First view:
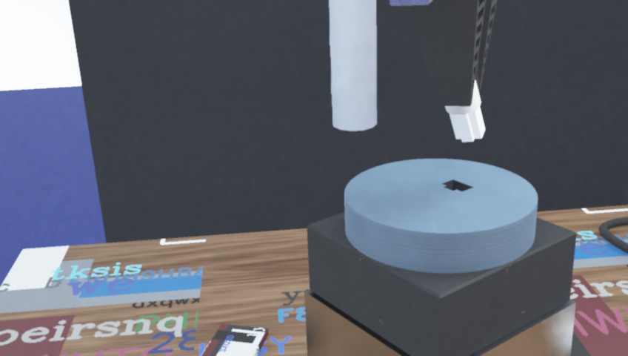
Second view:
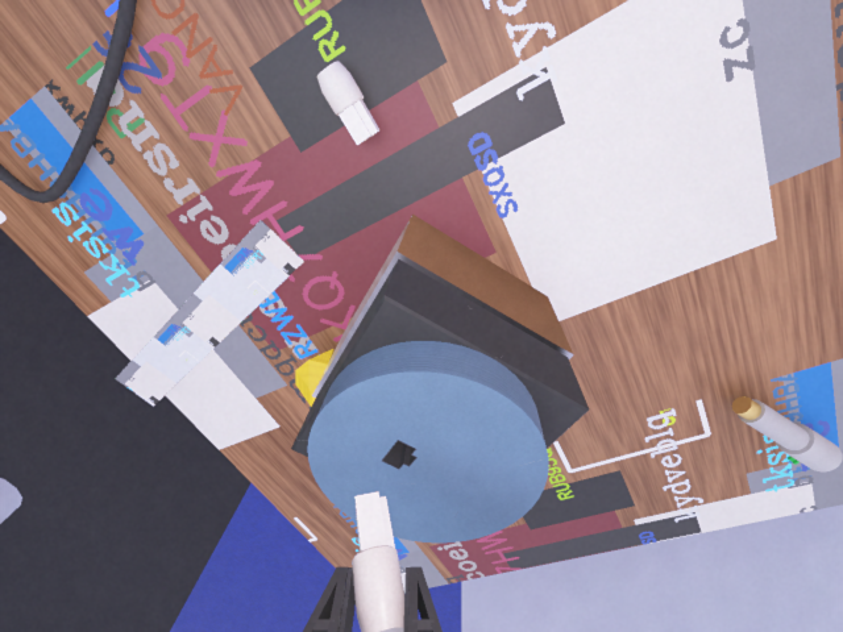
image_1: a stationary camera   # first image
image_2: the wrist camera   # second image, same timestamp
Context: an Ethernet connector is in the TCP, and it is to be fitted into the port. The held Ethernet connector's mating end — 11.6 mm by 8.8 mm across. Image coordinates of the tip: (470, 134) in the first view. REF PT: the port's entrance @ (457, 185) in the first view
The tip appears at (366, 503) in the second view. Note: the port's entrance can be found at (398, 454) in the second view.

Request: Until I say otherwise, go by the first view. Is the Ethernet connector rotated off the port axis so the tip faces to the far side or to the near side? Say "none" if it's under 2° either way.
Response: Far side
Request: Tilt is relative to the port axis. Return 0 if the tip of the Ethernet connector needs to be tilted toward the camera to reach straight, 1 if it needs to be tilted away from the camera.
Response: 0
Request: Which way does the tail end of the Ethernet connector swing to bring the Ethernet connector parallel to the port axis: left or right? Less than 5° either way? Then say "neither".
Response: Right
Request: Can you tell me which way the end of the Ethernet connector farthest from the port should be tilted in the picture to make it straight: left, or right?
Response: Right
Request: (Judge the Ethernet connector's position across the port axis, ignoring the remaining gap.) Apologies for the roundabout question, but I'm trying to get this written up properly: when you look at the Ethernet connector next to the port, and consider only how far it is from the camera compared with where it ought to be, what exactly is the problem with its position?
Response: It's too far from the camera
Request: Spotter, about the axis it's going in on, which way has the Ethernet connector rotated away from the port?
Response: Counterclockwise
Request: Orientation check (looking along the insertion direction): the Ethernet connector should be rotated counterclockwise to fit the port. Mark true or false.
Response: False
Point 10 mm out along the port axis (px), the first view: (458, 164)
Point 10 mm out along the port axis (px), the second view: (394, 478)
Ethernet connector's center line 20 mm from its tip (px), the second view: (377, 579)
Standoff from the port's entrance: 22.4 mm
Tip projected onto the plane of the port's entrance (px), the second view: (380, 445)
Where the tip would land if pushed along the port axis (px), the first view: (468, 181)
